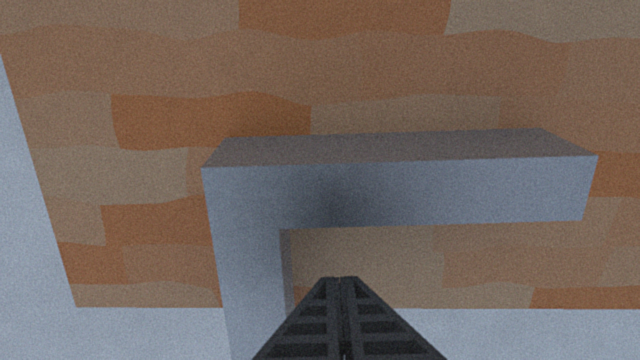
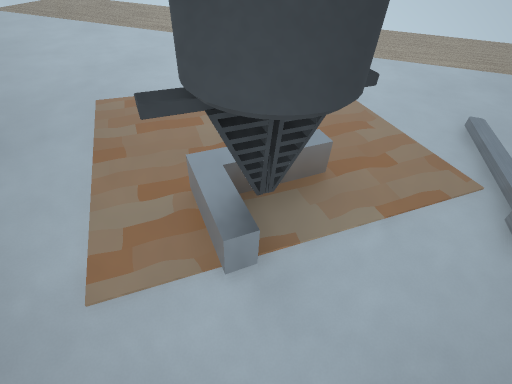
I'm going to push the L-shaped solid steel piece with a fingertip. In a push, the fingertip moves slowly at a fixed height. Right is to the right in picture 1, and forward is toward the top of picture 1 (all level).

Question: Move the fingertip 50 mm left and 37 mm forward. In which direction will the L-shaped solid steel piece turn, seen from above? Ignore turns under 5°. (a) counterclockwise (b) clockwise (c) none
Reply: b
